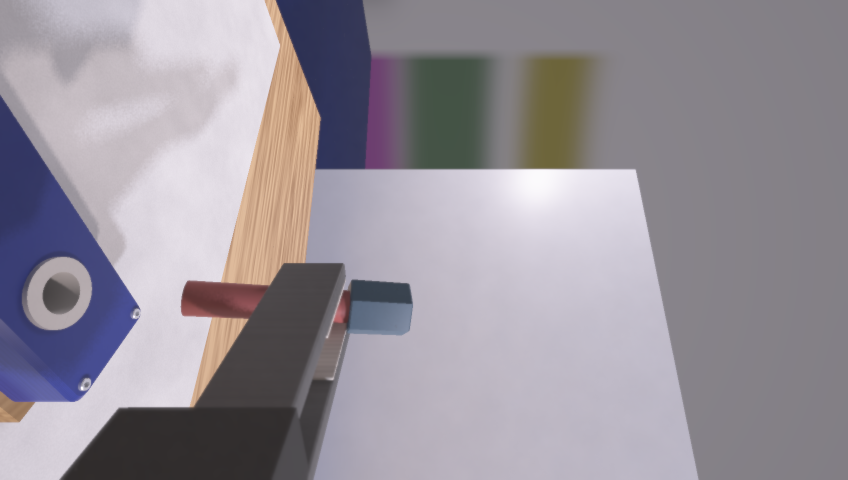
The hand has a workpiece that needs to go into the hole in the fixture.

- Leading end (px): [186, 298]
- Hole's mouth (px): [62, 293]
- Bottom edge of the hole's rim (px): [59, 314]
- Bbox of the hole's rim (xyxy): [42, 272, 80, 314]
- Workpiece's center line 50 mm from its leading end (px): [342, 306]
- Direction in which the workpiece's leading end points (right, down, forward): [-0.96, -0.10, -0.27]
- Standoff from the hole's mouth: 36.8 mm
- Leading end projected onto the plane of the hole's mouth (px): [73, 298]
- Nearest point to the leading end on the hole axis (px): [179, 293]
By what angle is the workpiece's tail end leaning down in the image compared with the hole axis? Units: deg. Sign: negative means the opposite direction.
+3
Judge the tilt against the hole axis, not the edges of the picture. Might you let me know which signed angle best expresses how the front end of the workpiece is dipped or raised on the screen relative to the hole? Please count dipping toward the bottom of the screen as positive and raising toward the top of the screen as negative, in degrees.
-3°
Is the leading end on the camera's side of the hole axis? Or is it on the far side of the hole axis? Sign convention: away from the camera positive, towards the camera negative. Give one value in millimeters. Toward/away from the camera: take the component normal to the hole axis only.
+4.3
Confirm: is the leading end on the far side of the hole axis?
Yes
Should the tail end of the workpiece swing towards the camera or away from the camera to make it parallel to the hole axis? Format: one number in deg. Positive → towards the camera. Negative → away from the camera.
+16
